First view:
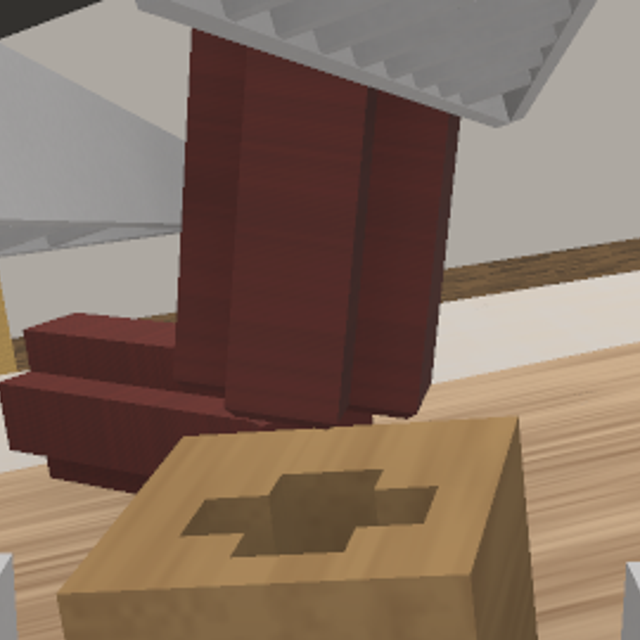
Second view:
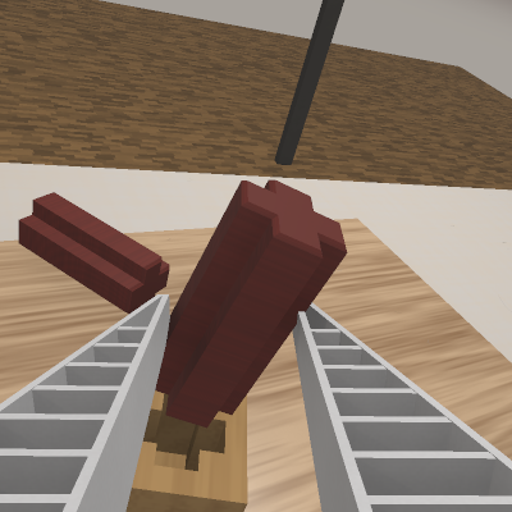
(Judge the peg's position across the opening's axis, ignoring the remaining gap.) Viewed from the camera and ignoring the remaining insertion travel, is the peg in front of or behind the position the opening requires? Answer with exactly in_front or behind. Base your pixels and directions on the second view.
behind
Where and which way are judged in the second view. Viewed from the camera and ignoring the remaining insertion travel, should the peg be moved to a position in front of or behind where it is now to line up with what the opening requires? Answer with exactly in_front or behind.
in_front
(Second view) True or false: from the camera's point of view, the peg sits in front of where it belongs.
False
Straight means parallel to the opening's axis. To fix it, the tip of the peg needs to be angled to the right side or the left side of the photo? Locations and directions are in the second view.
It needs to be angled to the right side.
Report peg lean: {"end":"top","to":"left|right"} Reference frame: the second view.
{"end":"top","to":"right"}
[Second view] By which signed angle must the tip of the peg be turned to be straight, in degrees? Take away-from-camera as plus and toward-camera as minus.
+2°
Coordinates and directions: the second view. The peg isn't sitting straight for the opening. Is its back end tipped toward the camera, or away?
Away
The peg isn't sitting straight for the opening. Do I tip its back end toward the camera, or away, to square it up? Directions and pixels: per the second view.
Toward
